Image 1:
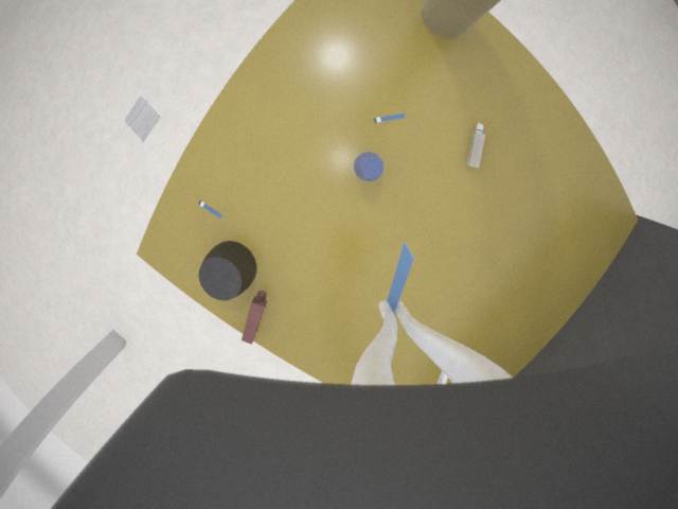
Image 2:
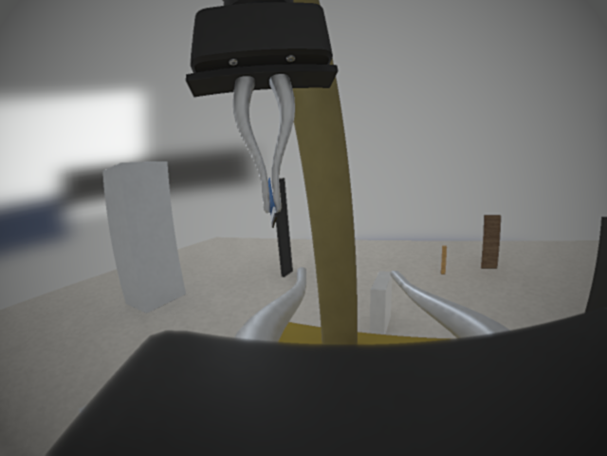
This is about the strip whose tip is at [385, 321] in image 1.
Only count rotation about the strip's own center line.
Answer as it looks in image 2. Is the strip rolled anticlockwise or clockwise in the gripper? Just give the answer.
clockwise
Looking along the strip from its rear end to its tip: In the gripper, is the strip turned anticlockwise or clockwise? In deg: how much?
anticlockwise, 17°
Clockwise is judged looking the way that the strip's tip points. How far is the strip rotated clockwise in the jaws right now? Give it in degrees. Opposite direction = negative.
-17
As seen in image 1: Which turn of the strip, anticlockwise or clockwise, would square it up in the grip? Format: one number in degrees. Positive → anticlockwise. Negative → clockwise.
-17
